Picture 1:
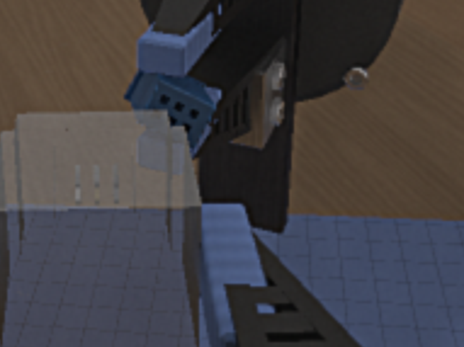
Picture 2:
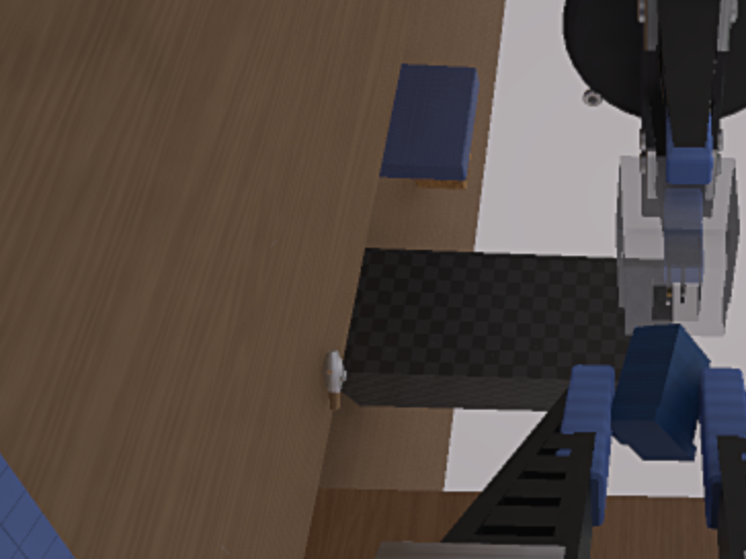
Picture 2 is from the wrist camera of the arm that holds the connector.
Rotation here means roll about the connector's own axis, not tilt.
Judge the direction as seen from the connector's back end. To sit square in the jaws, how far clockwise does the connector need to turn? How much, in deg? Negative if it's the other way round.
29
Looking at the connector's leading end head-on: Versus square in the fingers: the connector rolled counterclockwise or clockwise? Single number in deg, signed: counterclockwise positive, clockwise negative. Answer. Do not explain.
-29
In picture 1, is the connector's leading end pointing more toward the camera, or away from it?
Toward
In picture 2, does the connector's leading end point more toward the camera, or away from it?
Away
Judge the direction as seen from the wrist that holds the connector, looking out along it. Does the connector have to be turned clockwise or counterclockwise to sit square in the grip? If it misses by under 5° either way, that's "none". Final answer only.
Clockwise
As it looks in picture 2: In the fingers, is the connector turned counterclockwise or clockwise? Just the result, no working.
Counterclockwise
